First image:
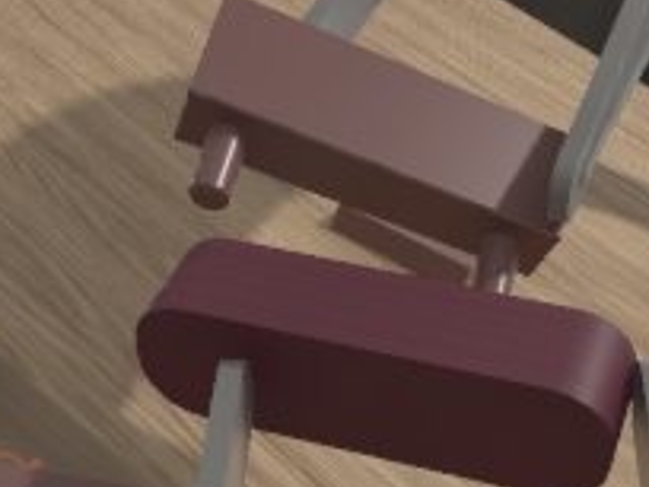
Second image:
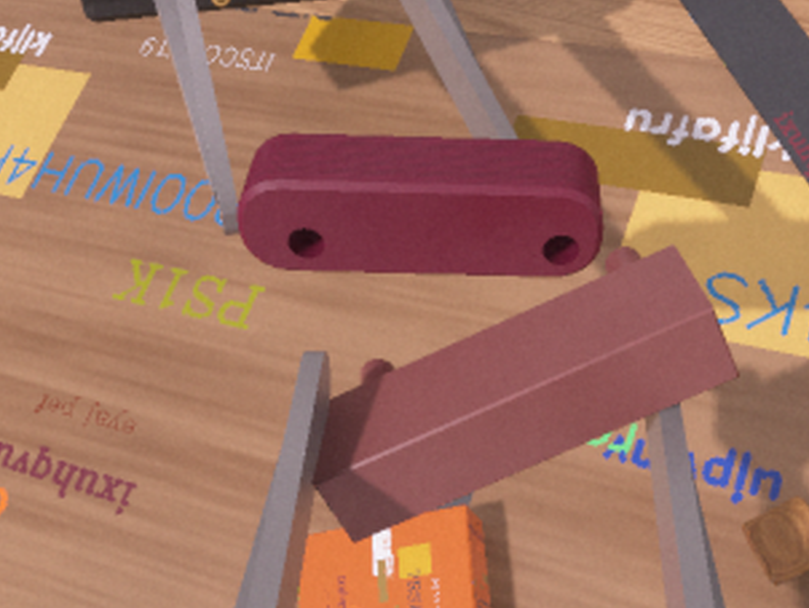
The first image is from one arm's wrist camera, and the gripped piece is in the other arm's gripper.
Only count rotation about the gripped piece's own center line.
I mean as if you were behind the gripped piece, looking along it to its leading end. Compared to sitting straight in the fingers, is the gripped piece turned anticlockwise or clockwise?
Anticlockwise
